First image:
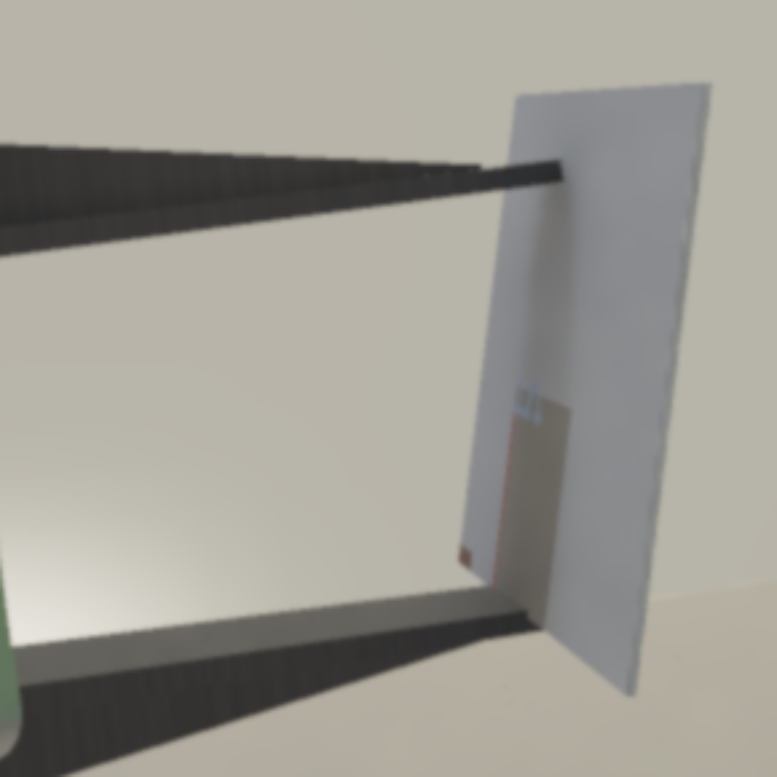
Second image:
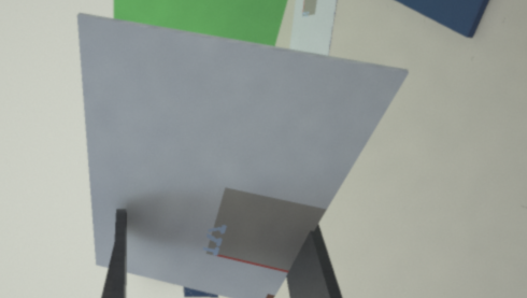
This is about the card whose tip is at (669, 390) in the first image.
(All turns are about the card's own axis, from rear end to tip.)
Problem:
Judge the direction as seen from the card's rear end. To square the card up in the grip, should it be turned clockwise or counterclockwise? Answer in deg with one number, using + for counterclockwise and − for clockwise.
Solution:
-14

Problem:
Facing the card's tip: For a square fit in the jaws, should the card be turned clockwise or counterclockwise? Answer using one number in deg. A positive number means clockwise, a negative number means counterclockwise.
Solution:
-14

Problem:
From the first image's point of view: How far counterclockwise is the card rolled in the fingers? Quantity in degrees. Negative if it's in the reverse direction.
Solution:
-14
